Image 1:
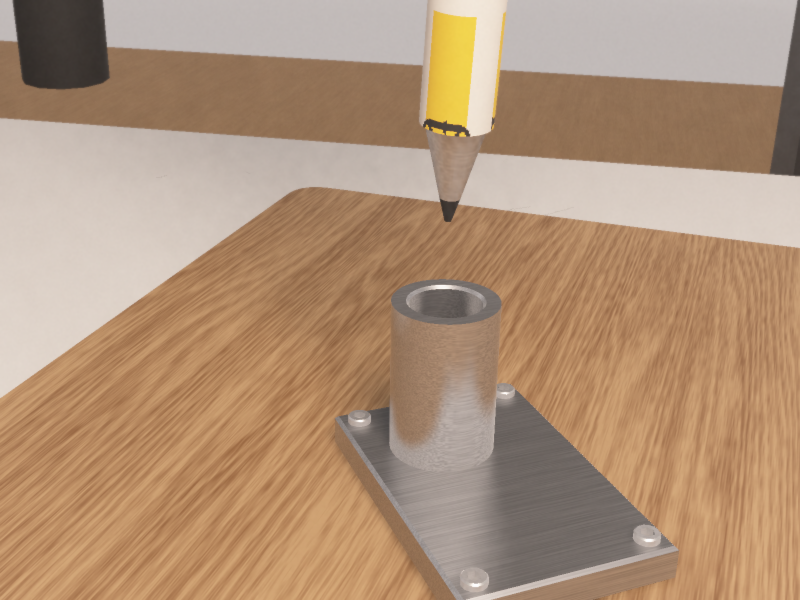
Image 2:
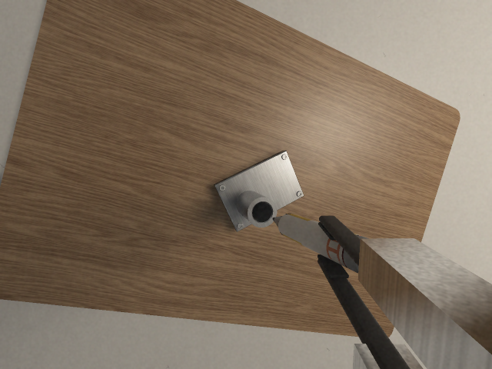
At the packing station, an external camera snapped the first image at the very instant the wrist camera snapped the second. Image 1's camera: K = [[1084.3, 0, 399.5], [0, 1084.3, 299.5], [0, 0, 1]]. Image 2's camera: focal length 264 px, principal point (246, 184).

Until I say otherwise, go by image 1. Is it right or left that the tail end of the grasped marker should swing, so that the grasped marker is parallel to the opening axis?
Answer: Left
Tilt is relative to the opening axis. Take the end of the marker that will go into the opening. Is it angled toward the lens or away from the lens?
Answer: Away from the lens
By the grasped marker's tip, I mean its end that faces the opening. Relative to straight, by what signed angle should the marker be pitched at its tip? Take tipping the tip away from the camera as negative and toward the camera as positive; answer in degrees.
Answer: +5°
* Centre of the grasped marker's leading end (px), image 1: (447, 220)
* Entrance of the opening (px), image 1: (446, 300)
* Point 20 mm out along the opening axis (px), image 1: (448, 227)
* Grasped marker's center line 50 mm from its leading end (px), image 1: (465, 17)
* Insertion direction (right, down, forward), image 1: [-0.01, 0.91, 0.41]
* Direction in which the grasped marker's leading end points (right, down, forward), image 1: [-0.06, 0.87, 0.49]
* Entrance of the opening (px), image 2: (262, 212)
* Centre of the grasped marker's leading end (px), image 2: (273, 218)
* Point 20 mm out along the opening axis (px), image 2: (270, 217)
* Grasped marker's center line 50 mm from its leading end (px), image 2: (308, 232)
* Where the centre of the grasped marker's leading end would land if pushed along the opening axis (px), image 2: (264, 212)
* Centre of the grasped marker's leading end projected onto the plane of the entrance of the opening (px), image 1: (445, 303)
